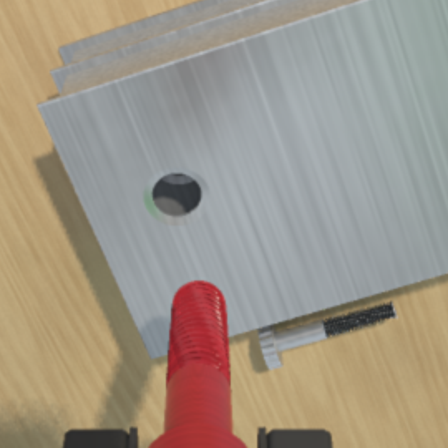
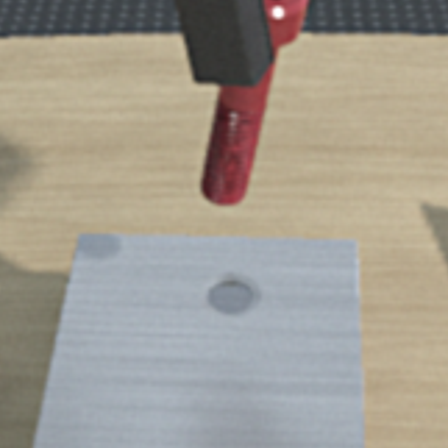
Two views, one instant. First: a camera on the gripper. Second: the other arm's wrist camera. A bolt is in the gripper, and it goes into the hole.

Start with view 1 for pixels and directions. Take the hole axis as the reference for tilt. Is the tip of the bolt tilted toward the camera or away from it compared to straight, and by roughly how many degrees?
Away from the camera, 11°
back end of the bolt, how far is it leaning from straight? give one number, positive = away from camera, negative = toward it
-11°
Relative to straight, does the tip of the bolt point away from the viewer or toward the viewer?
away
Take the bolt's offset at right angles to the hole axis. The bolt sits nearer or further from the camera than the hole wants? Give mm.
Nearer, 1.0 mm.
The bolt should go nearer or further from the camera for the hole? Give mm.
Further, 1.0 mm.
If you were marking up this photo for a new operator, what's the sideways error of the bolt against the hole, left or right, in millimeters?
Right, 4.7 mm
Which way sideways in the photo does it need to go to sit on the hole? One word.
left
